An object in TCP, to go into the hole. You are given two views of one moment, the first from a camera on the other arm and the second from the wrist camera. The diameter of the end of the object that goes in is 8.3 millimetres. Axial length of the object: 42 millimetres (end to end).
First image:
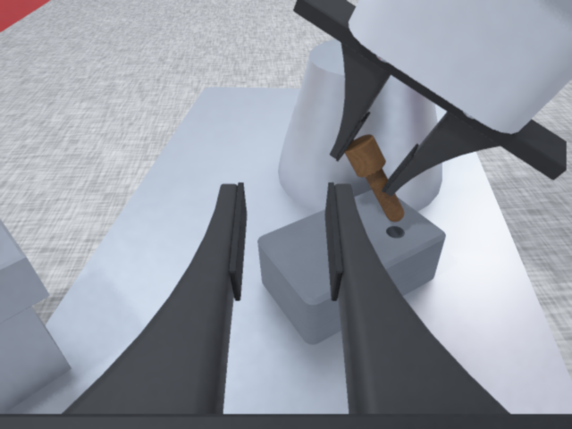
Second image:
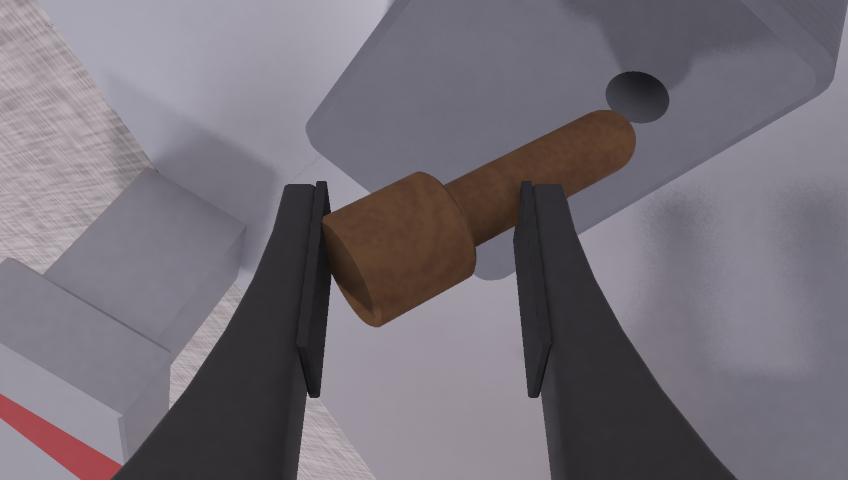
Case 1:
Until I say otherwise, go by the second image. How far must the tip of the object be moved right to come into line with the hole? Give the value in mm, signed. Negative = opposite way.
-0.4
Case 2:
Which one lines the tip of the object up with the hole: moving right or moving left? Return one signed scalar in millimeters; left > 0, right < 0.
0.4
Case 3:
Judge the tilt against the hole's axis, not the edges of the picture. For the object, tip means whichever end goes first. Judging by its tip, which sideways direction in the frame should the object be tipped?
Left
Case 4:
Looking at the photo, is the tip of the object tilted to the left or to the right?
To the right.
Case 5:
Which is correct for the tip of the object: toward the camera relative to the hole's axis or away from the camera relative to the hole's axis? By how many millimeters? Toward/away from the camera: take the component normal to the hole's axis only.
Toward, 0.4 mm
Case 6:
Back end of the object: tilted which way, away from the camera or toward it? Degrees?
Away from the camera, 5°
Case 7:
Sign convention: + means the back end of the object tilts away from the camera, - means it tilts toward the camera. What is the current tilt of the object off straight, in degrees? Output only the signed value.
+5
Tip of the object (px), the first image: (398, 220)
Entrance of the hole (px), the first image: (395, 232)
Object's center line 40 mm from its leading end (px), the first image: (360, 146)
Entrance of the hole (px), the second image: (636, 97)
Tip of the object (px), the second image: (626, 130)
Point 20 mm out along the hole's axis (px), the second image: (594, 196)
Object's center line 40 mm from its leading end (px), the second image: (362, 266)
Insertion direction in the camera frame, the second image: [0.42, -0.71, 0.57]
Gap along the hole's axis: 7.3 mm
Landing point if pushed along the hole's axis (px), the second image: (640, 96)
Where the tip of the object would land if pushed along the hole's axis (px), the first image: (396, 231)
